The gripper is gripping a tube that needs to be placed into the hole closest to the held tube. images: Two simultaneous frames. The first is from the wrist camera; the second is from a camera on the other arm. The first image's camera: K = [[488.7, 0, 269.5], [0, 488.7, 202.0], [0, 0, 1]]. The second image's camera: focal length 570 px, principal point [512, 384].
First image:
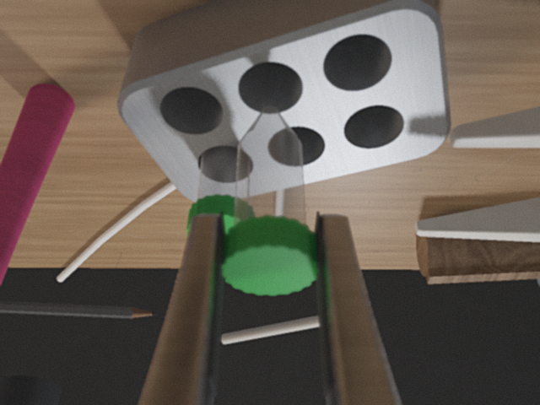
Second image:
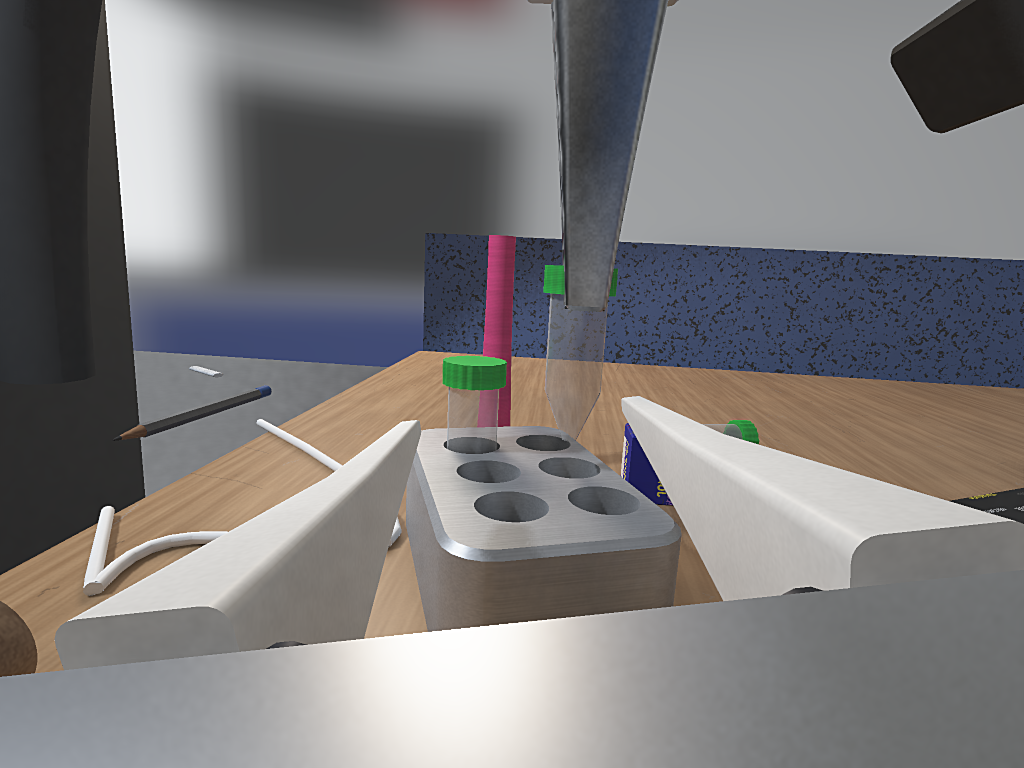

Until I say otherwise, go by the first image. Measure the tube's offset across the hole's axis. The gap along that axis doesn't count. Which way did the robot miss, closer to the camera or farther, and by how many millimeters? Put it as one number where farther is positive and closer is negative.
+0.7 mm
